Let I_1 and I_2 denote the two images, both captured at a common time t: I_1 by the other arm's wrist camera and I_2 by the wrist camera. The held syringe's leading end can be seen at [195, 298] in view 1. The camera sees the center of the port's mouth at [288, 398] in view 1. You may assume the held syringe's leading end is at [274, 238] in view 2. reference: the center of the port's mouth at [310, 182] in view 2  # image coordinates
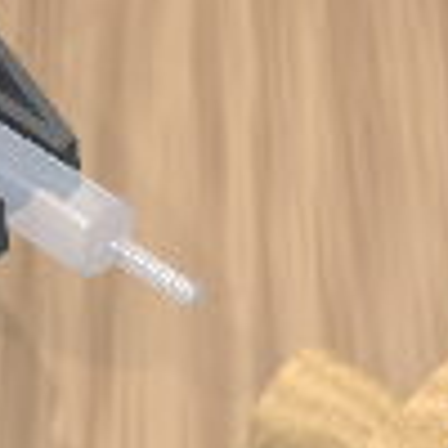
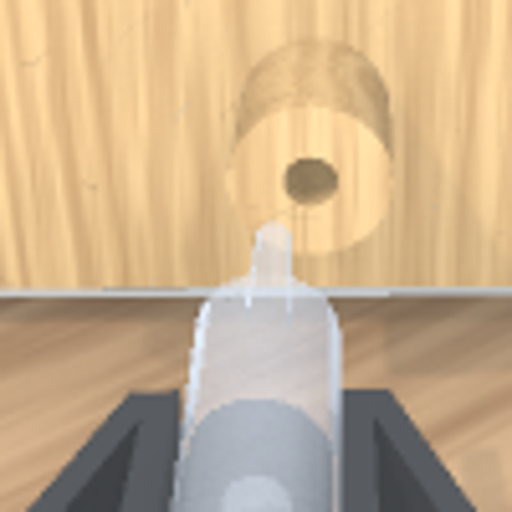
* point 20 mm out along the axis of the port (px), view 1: [190, 331]
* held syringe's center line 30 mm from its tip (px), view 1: [56, 207]
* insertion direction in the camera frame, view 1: [0.76, 0.51, -0.40]
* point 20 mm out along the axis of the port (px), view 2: [305, 264]
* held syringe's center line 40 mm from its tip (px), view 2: [259, 468]
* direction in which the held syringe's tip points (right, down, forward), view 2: [-0.04, -0.52, 0.85]
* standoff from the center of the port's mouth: 21.7 mm
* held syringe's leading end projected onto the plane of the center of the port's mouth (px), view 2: [283, 150]
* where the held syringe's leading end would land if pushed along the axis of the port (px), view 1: [302, 369]

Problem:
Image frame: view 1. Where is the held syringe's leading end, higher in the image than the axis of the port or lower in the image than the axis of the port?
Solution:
higher

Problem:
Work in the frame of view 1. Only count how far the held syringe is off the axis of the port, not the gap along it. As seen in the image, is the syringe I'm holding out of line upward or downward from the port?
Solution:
upward

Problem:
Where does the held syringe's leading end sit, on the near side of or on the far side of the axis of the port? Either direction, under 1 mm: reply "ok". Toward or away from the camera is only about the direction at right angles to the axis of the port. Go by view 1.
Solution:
near side

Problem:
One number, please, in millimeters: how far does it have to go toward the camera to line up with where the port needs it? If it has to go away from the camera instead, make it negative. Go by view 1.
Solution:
-2.1 mm
